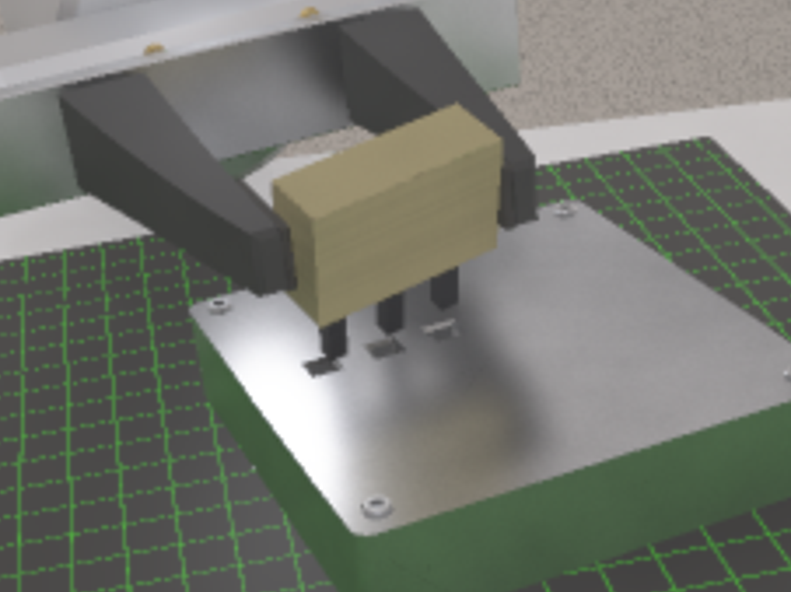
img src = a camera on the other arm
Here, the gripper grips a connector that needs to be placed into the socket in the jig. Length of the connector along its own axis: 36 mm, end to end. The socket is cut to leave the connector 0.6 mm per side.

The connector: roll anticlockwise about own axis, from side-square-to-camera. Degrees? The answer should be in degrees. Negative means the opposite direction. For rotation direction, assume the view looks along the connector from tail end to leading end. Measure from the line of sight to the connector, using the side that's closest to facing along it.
33
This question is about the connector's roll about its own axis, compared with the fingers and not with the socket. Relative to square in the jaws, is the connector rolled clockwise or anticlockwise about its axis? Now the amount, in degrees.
10 degrees anticlockwise
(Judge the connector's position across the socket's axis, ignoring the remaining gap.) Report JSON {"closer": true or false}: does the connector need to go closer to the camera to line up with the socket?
{"closer": true}
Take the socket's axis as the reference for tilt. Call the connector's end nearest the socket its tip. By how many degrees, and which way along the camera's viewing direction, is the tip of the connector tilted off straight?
14° away from the camera
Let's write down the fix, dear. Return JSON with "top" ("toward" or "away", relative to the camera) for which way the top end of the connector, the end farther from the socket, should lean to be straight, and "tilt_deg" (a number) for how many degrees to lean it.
{"top": "away", "tilt_deg": 14}
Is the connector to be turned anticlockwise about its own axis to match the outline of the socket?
no
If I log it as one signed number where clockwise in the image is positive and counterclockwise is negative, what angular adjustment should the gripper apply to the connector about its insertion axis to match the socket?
10°
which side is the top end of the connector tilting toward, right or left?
right
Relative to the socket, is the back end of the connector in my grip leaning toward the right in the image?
Yes
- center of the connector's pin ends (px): (389, 327)
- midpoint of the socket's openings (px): (384, 348)
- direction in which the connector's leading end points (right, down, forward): [0.05, 0.64, 0.77]
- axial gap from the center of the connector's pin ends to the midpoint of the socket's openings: 2 mm
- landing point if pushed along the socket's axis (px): (390, 336)
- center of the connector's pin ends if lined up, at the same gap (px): (383, 338)
